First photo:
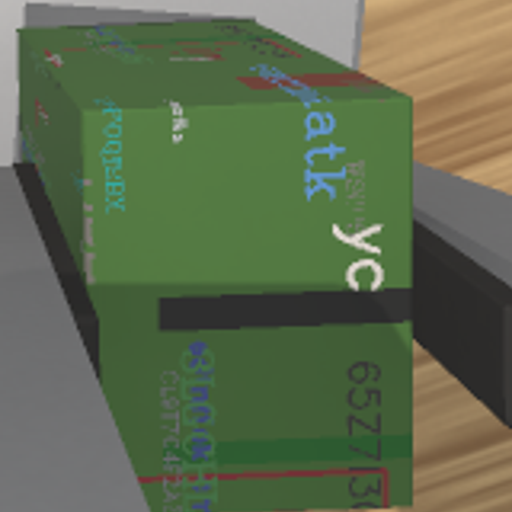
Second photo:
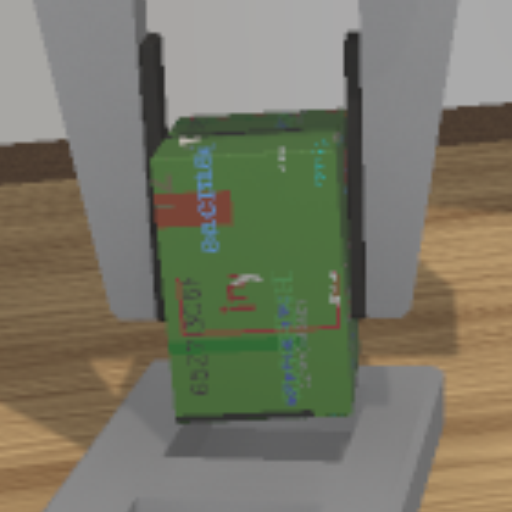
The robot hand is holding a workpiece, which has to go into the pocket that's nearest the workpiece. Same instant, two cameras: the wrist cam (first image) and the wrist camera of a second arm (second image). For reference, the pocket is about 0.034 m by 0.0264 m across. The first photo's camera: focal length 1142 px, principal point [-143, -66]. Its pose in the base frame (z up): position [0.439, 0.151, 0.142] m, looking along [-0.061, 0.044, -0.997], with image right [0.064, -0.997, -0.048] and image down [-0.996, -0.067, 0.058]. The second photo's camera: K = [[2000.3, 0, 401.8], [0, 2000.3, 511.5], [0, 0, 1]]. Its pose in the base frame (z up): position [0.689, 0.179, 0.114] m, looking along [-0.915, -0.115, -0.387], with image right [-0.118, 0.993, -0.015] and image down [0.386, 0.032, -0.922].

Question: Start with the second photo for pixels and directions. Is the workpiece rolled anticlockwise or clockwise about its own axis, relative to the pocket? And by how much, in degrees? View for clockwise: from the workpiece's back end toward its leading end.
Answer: anticlockwise, 6°
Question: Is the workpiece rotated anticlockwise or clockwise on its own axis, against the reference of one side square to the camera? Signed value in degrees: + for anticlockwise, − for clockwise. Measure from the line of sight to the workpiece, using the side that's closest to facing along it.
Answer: -6
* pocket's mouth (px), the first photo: [128, 155]
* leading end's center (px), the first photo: [135, 169]
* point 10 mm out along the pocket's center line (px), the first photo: [145, 178]
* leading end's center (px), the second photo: [272, 385]
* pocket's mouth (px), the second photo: [272, 419]
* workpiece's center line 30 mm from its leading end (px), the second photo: [257, 189]
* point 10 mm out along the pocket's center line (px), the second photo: [269, 356]
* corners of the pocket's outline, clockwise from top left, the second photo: [210, 380], [372, 384], [341, 462], [162, 456]
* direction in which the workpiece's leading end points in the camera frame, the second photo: [0.05, 0.93, 0.36]
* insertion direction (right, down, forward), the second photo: [0.01, 0.92, 0.39]
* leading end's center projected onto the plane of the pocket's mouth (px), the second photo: [274, 418]
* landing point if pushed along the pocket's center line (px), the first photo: [126, 157]
